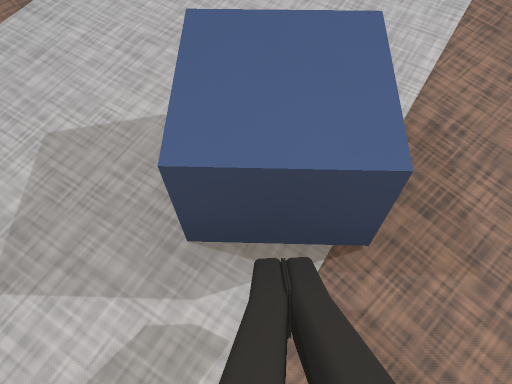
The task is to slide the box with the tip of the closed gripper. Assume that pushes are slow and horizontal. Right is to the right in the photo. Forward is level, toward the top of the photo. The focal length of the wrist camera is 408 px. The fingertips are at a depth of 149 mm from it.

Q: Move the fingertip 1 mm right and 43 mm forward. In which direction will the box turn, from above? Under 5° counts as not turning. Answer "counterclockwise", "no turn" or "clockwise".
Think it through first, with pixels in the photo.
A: The push goes from (283, 280) to (282, 180).
In the photo, it goes mostly up.
The center of mass is at (280, 131).
The push's line passes through the center of mass.
Pushing up, through the center of mass, slides it with almost no turn.
Answer: no turn

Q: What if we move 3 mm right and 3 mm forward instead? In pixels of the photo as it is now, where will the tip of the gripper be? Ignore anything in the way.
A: (291, 273)

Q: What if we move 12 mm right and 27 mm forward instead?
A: (311, 214)

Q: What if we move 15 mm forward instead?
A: (282, 241)
